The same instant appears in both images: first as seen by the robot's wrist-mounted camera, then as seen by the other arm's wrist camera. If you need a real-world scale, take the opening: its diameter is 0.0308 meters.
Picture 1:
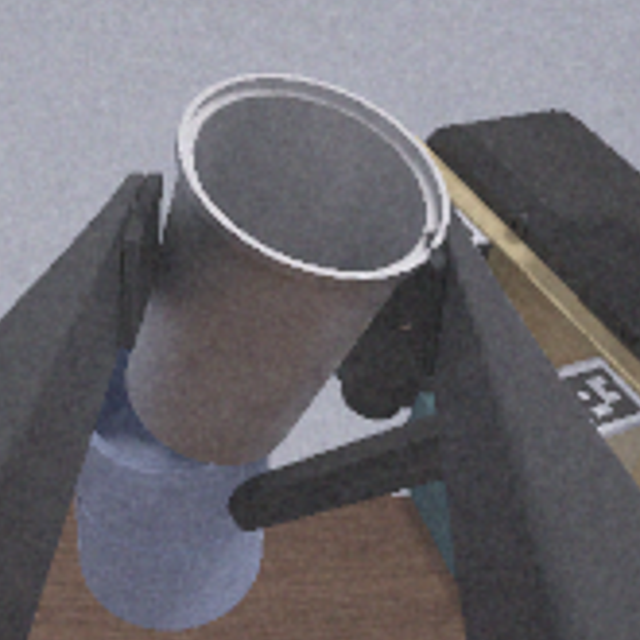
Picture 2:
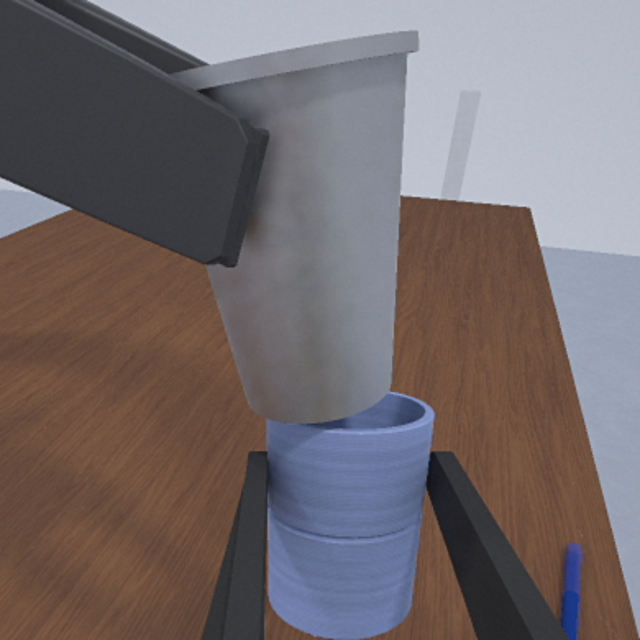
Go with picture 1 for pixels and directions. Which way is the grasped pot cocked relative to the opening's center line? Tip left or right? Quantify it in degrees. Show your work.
Tip at (211, 389)
50 mm back along its center line: (315, 172)
If it were straight, that would be at (221, 150)
The difference has a component of 93.7 px right
At about 7.32 px/mm, that's 93.7 / 7.32 = 12.8 mm
Its tail end leans asin(12.8 / 50) = 15° that way, so its tip points left
Answer: 15° left
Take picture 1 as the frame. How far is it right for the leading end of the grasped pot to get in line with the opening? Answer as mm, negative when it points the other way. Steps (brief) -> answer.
Tip at (211, 389), opening at (172, 387)
Gap along the axis ≈ 4.9 mm
Pushed straight in, it lands at (211, 408)
Its miss has a component of 38.9 px right
Scale that way ≈ 6.09 px/mm
Offset = 38.9 / 6.09 = 6.4 mm
Answer: -6.4
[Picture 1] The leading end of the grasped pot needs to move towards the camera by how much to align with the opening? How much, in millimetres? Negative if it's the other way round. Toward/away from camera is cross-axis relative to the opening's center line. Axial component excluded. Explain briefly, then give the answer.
Picture 1: tip at (211, 389), opening at (172, 387)
Picture 2: tip at (317, 387), opening at (349, 406)
Let g be the gap along the axis, d the offset away from picture 1's camera, and s the offset to the right in picture 1
s ≈ 6.4 mm
In picture 1 it looks -0.4 mm out along the axis: 0.64 g + 0.77 d - 0.02 s = -0.4
In picture 2 it looks 3.5 mm out along the axis: 0.97 g - 0.09 d - 0.25 s = 3.5
Solving: g = 4.9 mm, d = -4.4 mm
Answer: -4.4
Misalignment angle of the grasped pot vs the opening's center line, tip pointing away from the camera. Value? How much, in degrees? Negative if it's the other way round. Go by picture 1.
2
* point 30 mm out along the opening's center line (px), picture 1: (174, 257)
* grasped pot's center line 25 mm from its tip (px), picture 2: (301, 252)
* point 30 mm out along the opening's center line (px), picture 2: (358, 246)
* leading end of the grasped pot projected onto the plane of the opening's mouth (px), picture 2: (317, 411)
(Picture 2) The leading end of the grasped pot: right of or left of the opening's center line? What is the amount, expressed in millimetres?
6.5 mm left
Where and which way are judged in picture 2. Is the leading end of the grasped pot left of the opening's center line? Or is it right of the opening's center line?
left
